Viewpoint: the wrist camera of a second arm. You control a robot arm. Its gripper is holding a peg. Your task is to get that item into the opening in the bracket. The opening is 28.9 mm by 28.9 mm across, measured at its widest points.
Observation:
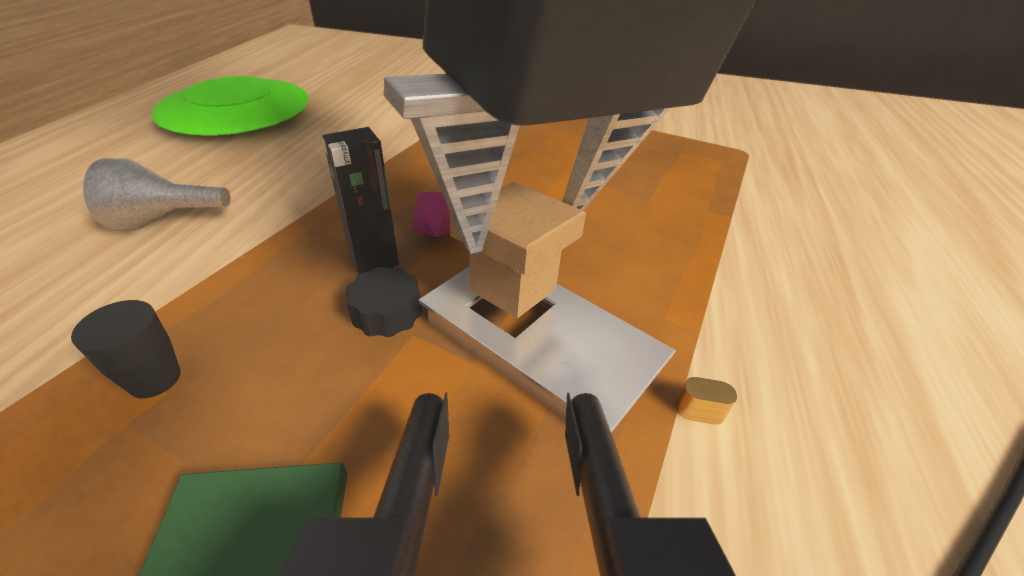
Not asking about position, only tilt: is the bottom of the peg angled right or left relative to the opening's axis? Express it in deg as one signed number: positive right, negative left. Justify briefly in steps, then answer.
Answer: Bottom at (512,291)
30 mm back along its center line: (517,236)
If it were straight, that would be at (515,239)
The difference has a component of 1.0 px right
At about 2.35 px/mm, that's 1.0 / 2.35 = 0.4 mm
Its rear end leans asin(0.4 / 30) = 1° that way, so its bottom points left
=> -1
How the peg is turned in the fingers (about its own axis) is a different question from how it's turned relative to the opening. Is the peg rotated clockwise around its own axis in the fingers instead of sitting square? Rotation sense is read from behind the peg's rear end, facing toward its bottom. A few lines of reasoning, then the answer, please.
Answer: Across its bottom, its midline runs from (491,280) to (535,304)
Square in the fingers, that would run from (496,277) to (529,307)
So it's rolled about 14° counterclockwise
=> no
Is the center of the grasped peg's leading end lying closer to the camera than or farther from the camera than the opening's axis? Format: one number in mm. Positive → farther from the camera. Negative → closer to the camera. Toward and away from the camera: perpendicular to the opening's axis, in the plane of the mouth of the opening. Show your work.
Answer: Bottom at (512,291), opening at (511,304)
Gap along the axis ≈ 4.5 mm
Pushed straight in, it lands at (512,298)
Its miss has a component of 5.4 px farther from the camera
Scale that way ≈ 1.46 px/mm
Offset = 5.4 / 1.46 = 3.7 mm
=> 3.7
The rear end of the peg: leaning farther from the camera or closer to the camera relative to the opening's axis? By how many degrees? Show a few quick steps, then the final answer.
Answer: If it were straight, the peg would be seen about 48° from end-on
It's seen about 52° from end-on
Its rear end leans 52 - 48 = 4° farther from the camera, so its bottom points closer to the camera
=> 4° farther
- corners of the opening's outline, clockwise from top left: (467,305), (507,275), (554,303), (514,336)
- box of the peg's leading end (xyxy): [472, 268, 552, 317]
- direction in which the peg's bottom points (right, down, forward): [-0.05, 0.79, 0.61]
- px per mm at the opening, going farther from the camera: 1.5
